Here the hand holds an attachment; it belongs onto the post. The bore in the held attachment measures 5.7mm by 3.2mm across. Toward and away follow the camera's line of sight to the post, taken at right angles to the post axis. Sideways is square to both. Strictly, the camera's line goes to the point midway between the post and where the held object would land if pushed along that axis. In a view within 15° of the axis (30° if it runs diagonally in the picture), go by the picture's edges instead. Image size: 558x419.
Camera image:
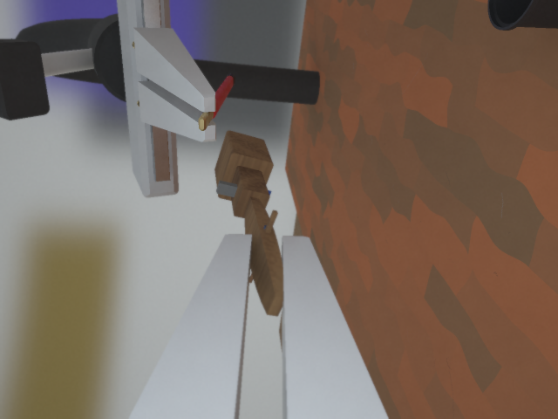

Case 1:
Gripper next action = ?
Tilt the attachment's tail end 12° left and 3° towards the camera, pivoting on its leading end. Turn it 17° counterclockwise, as seen from its tail end. Move the attachment 17.0 mm left and 3.2 mm towards the camera. Then slide it straight on.

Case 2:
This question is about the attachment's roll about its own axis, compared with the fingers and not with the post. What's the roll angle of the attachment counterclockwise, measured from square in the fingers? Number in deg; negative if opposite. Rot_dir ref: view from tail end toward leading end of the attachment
-18
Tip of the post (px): (202,124)
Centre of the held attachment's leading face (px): (239,155)
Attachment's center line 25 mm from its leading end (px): (247,188)
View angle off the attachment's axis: 25°
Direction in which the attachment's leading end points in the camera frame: [-0.17, -0.52, 0.84]
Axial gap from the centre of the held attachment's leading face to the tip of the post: 6.3 mm
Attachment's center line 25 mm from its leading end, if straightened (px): (233,178)
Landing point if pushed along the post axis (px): (240,150)
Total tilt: 13°
